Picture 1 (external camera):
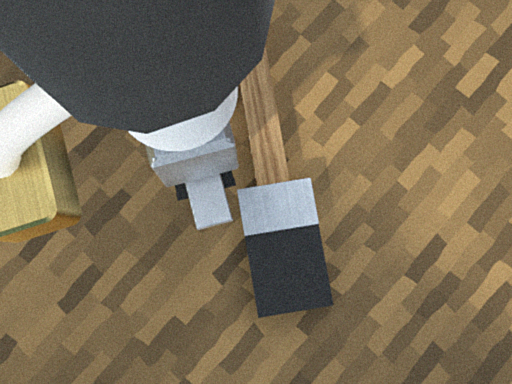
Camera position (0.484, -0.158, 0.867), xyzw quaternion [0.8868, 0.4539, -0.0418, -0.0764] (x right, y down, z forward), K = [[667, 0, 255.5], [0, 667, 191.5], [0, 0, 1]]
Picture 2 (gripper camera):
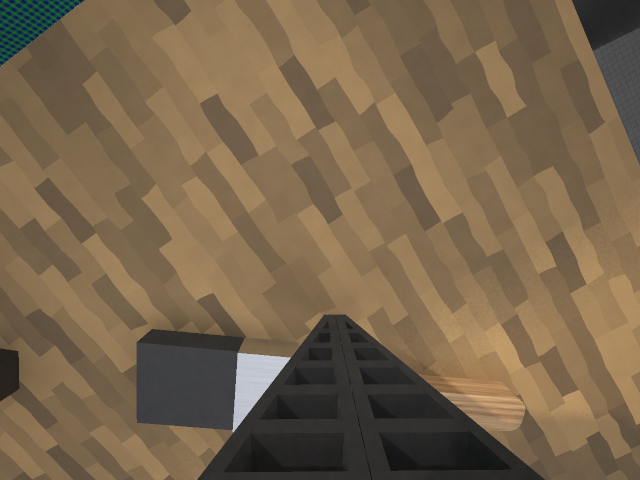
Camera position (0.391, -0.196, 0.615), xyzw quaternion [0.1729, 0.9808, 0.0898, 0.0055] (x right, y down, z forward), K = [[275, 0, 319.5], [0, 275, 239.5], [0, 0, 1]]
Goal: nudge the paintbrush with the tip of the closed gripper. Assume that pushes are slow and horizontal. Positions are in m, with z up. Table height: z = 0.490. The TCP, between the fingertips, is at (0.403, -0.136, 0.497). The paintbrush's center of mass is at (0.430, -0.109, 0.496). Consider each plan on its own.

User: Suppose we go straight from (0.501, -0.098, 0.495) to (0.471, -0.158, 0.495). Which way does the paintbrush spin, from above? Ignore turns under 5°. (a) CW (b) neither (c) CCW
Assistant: a

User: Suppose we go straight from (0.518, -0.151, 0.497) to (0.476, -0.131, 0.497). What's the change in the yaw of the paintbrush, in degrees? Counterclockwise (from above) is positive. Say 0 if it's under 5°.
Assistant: 0

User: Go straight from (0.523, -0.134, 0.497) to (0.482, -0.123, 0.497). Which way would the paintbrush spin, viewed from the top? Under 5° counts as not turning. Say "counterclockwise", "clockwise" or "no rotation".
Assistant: no rotation

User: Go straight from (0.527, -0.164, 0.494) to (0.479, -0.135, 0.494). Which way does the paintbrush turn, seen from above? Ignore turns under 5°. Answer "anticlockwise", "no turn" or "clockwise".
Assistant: no turn

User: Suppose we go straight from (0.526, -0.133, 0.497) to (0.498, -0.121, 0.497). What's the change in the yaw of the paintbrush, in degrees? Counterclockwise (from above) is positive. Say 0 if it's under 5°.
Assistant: 0

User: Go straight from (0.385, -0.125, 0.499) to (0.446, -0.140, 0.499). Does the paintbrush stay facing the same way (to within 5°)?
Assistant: Yes.
